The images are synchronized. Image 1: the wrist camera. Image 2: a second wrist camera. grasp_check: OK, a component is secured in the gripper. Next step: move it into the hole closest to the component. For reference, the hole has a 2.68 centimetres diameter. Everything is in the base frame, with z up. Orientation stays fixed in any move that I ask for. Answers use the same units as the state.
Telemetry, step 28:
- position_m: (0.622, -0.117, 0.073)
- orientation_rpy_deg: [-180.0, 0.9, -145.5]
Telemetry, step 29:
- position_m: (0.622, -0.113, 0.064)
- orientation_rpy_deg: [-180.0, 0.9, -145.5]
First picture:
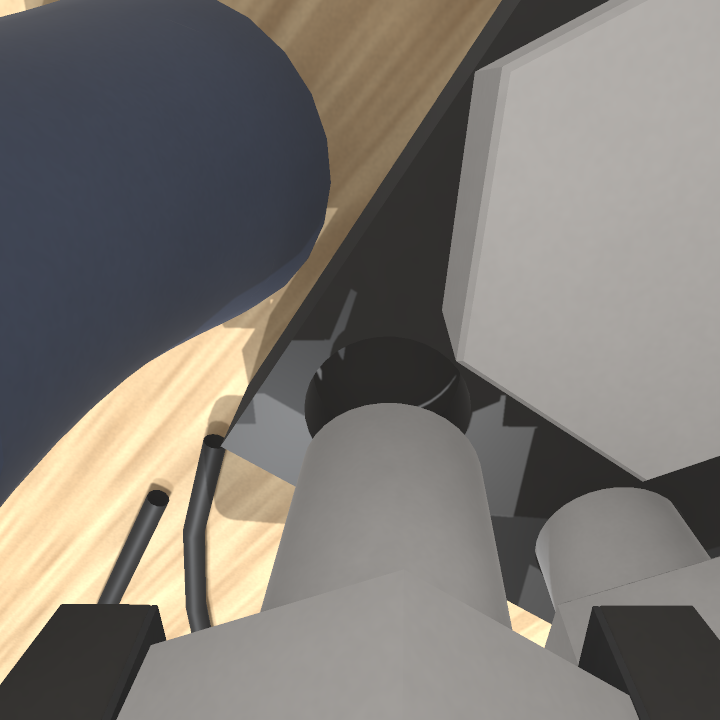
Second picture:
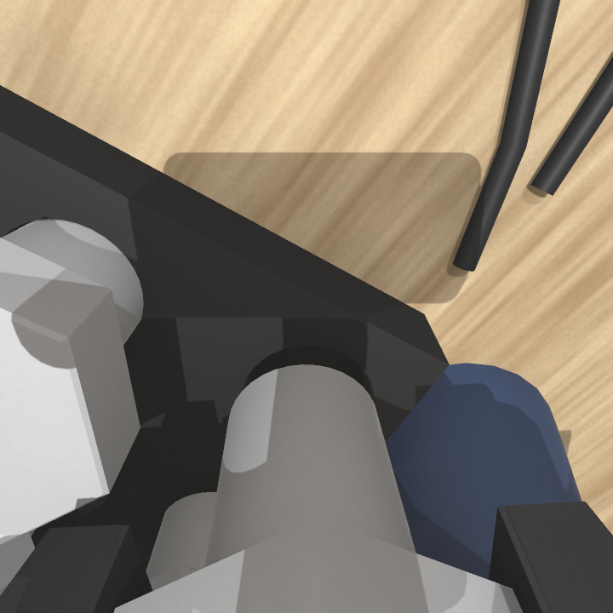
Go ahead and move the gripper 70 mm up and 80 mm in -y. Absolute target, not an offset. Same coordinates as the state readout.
(0.622, -0.193, 0.134)
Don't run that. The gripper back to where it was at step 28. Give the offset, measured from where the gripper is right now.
(0.000, -0.004, 0.009)
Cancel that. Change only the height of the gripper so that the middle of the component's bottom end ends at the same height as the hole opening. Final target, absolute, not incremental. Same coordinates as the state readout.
(0.622, -0.113, 0.052)
